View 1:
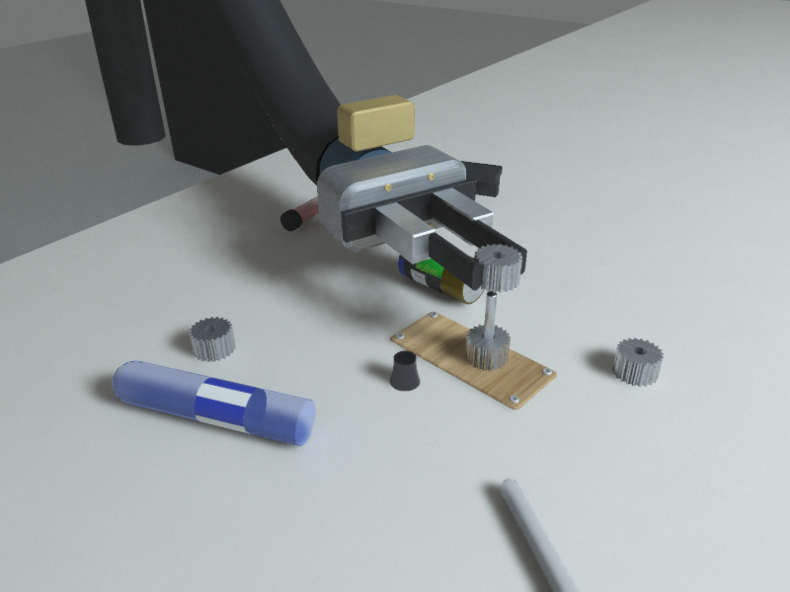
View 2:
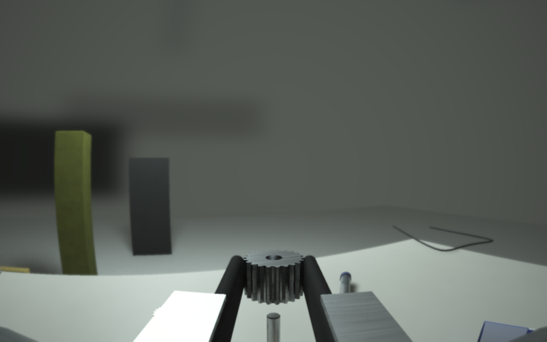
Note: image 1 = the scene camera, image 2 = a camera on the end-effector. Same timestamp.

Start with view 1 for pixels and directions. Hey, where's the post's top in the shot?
[491, 293]
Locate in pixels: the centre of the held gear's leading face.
[496, 280]
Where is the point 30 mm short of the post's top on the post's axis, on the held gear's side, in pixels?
[495, 249]
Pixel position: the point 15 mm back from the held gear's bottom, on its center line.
[498, 258]
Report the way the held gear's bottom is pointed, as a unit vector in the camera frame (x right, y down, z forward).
[0.01, 0.84, 0.54]
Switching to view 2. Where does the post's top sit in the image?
[273, 315]
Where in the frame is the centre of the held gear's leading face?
[273, 292]
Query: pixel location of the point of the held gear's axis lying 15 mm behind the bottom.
[273, 261]
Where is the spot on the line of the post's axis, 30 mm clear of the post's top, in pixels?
[273, 254]
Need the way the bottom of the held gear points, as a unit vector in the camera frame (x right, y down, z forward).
[0.00, 1.00, 0.00]
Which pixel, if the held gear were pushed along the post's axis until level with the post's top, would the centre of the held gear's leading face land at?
[273, 312]
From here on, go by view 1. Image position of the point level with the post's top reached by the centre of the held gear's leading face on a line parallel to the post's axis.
[494, 296]
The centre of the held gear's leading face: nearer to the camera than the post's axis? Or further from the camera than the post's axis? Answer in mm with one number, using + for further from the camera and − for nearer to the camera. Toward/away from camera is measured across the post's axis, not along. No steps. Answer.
-2
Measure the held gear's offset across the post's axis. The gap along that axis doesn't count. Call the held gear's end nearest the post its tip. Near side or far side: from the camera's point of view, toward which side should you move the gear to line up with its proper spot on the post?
Far side
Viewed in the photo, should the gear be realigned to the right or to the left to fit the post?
Left
